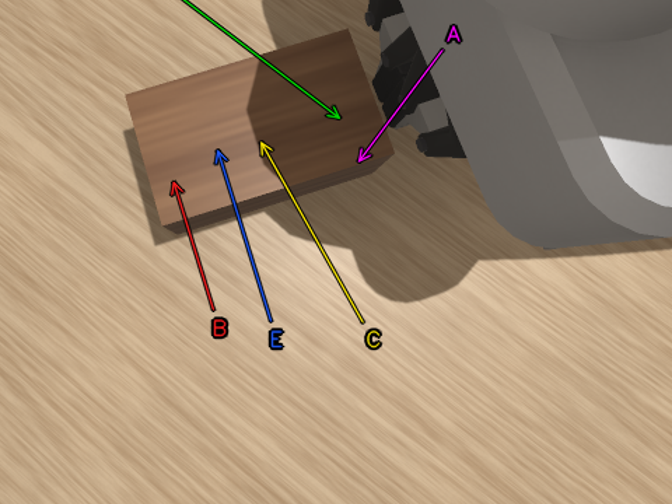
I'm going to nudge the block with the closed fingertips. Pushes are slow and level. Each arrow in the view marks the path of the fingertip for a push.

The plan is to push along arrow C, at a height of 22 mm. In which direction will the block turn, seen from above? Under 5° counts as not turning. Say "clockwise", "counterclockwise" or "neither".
neither
